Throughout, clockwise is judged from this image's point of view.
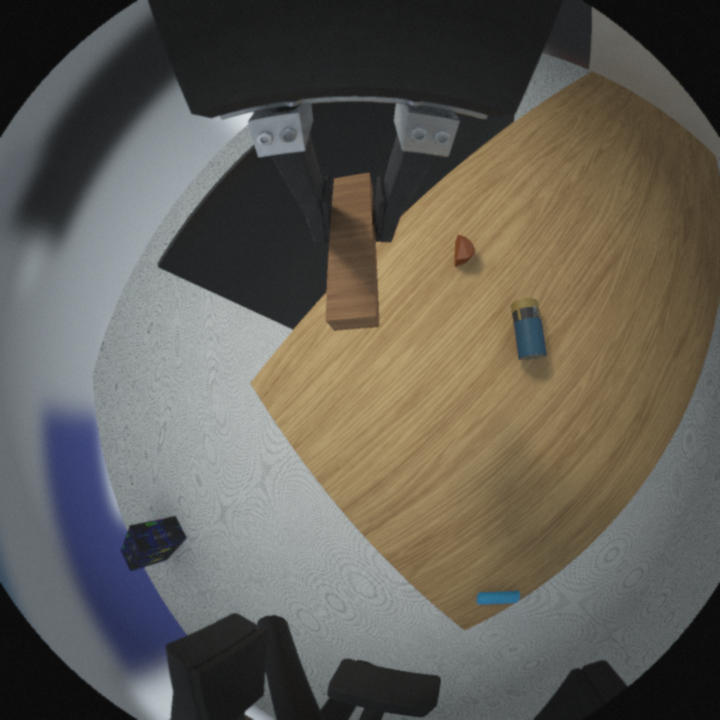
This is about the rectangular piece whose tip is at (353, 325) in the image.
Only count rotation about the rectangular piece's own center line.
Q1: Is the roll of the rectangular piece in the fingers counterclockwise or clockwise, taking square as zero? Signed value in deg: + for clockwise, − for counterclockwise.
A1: -12
